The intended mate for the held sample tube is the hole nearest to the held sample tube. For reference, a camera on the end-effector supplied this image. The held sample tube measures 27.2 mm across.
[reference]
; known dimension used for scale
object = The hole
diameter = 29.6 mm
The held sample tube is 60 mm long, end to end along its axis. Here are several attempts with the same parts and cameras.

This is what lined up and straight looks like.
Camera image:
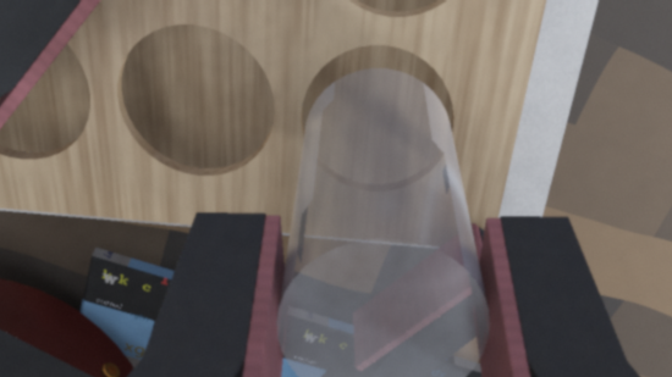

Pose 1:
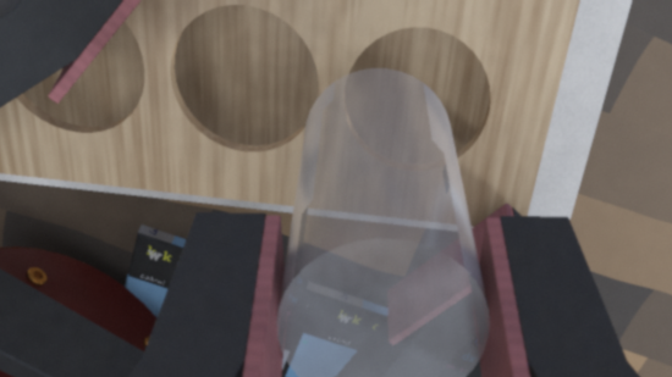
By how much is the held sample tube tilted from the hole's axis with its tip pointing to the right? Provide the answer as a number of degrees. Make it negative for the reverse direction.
-3

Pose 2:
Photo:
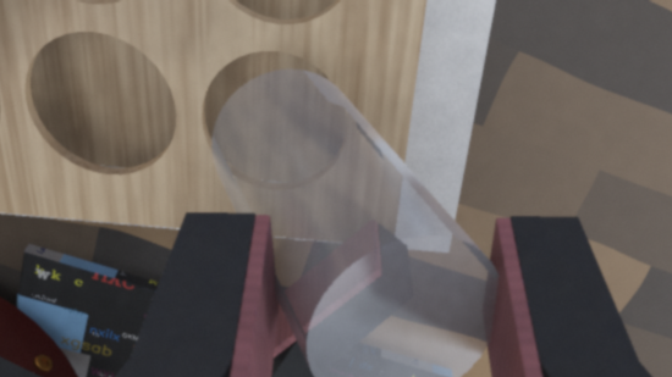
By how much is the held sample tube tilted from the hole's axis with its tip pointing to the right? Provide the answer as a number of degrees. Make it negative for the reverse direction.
-19

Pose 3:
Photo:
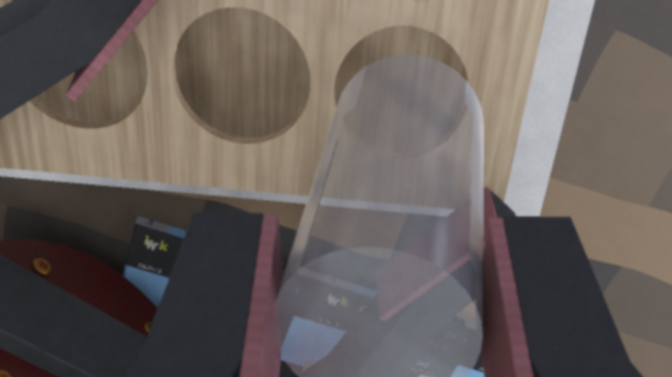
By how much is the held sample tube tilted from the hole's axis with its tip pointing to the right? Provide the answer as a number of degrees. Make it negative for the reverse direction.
7
